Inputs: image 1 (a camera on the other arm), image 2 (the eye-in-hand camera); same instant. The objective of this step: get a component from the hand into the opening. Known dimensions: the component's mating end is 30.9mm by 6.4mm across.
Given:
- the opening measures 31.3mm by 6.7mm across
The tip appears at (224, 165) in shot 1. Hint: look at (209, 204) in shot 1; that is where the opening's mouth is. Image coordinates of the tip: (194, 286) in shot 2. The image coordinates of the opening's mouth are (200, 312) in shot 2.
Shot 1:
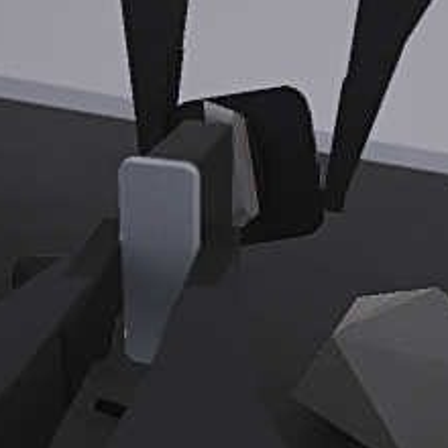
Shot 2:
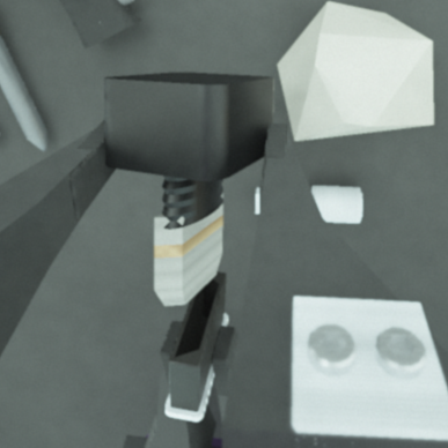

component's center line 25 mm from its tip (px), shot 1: (239, 167)
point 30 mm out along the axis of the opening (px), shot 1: (247, 153)
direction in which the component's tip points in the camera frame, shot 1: [0.01, -0.01, -1.00]
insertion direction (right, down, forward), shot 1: [-0.14, 0.35, -0.93]
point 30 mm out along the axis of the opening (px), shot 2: (201, 248)
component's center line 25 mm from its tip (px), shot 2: (195, 208)
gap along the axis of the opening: 15 mm
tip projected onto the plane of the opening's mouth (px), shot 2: (194, 318)
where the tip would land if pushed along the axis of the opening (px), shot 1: (202, 192)
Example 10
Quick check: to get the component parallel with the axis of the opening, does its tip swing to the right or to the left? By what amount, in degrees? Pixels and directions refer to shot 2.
0 degrees
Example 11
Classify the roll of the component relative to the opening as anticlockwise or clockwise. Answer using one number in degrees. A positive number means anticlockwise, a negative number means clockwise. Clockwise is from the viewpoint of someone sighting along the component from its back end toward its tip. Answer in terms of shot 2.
-14
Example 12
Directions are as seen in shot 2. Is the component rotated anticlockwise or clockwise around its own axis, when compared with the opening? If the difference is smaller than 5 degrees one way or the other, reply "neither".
clockwise
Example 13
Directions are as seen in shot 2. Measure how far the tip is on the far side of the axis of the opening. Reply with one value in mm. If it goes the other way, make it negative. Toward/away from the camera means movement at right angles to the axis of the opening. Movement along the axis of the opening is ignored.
-2
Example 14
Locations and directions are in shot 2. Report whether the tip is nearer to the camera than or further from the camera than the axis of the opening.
nearer
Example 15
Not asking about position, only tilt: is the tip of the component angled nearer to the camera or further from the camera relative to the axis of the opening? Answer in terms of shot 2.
nearer
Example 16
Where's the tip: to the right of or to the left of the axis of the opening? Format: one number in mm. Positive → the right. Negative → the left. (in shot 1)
-1
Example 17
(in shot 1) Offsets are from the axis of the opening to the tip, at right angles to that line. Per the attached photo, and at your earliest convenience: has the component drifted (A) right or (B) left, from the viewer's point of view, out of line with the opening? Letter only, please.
B
